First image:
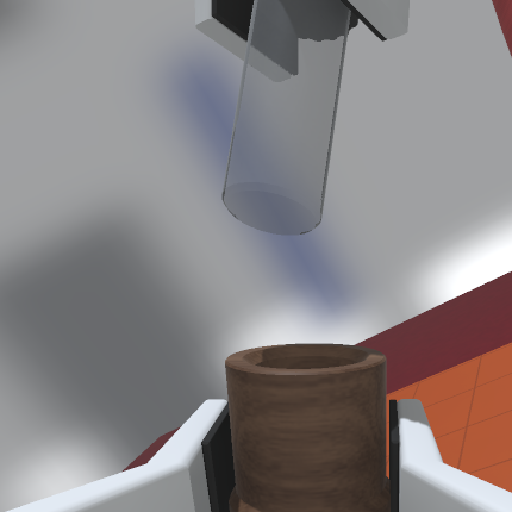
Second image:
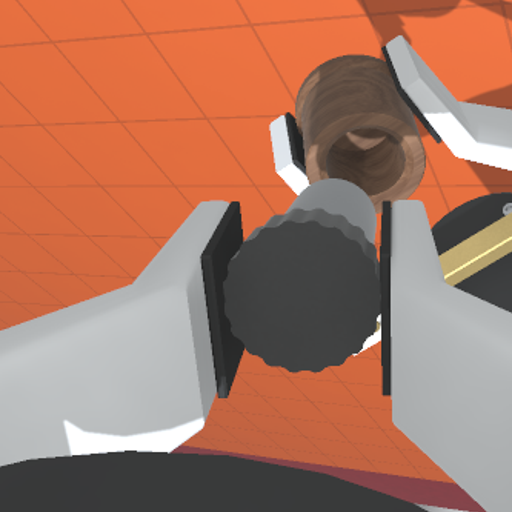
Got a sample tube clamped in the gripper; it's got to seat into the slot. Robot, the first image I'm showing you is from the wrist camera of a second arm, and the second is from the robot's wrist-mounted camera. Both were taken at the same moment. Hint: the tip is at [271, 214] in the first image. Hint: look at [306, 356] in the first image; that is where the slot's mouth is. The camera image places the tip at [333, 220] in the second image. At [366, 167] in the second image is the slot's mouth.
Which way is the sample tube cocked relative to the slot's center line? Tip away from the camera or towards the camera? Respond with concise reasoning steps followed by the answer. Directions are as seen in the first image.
If it were straight, the sample tube would be seen about 92° from end-on
It's seen about 115° from end-on
Its back end leans 115 - 92 = 23° away from the camera, so its tip points towards the camera
So: towards
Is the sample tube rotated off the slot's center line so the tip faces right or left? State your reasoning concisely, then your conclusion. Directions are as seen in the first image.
Tip at [271, 214]
30 mm back along its center line: [294, 67]
If it were straight, that would be at [260, 24]
The difference has a component of 31.6 px right
At about 5.7 px/mm, that's 31.6 / 5.7 = 5.5 mm
Its back end leans asin(5.5 / 30) = 11° that way, so its tip points left
So: left
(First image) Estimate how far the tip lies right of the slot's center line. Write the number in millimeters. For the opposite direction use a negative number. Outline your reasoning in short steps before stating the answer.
Tip at [271, 214], slot at [306, 356]
Gap along the axis ≈ 24.8 mm
Pushed straight in, it lands at [279, 348]
Its miss has a component of 27.0 px left
Scale that way ≈ 5.33 px/mm
Offset = 27.0 / 5.33 = 5.1 mm
So: -5.1
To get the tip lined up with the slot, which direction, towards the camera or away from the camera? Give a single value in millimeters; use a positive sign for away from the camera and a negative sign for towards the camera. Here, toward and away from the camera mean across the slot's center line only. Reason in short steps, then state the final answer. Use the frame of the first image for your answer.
The first image: tip at [271, 214], slot at [306, 356]
The second image: tip at [333, 220], slot at [366, 167]
Let g be the gap along the axis, d the offset away from the first image's camera, and s the offset to the right in the first image
s ≈ -5.1 mm
In the first image it looks 26.0 mm out along the axis: 0.98 g + 0.18 d = 26.0
In the second image it looks 9.6 mm out along the axis: 0.54 g - 0.7 d - 0.47 s = 9.6
Solving: g = 24.9 mm, d = 8.9 mm
So: -8.9
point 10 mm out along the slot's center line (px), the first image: [304, 300]
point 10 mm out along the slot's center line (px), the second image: [371, 190]
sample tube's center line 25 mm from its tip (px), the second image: [322, 248]
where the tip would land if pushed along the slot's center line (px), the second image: [326, 158]
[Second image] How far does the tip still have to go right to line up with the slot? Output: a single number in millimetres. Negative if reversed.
+9.3
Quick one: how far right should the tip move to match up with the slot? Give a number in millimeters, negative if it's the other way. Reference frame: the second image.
+9.3
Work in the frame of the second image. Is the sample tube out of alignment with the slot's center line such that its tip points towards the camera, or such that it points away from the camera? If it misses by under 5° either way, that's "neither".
away
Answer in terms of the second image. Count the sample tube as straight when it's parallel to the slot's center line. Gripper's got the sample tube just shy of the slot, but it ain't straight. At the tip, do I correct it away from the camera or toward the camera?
Toward
